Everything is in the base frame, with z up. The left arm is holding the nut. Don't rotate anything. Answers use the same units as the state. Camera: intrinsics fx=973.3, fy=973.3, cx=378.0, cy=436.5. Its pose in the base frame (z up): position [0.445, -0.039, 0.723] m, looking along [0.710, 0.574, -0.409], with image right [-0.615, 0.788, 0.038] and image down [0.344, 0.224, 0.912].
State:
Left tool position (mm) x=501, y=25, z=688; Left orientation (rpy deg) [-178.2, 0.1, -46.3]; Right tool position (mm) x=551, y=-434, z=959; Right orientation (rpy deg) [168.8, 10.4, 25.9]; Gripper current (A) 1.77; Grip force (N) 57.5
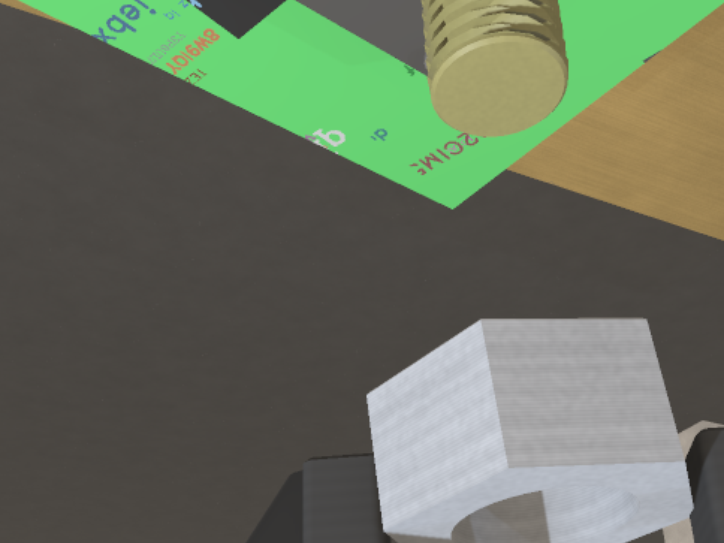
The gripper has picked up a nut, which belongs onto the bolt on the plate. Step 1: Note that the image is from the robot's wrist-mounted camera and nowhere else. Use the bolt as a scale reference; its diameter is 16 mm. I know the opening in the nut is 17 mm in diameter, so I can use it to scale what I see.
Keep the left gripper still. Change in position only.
x=0, y=0, z=0

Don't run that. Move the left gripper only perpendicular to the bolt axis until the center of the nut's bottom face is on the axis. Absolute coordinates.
x=501, y=27, z=688
